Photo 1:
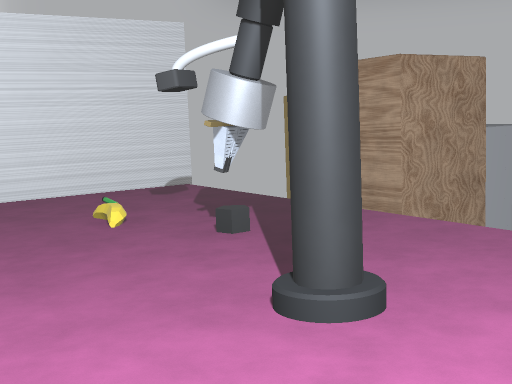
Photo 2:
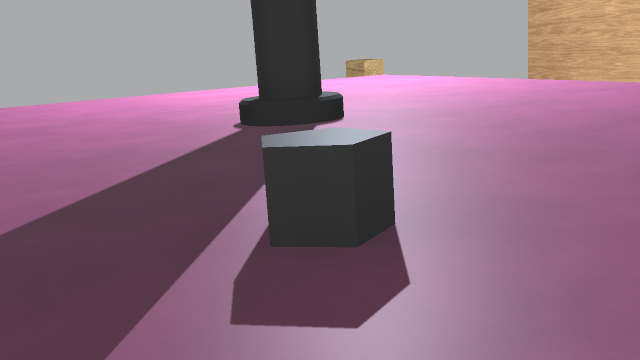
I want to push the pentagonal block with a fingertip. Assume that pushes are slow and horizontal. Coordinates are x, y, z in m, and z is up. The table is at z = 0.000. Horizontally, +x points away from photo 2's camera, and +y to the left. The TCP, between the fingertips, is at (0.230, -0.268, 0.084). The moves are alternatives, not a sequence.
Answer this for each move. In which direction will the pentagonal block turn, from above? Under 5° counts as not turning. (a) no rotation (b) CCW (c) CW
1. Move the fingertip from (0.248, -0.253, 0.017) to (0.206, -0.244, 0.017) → b
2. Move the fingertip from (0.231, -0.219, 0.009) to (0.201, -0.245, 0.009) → b
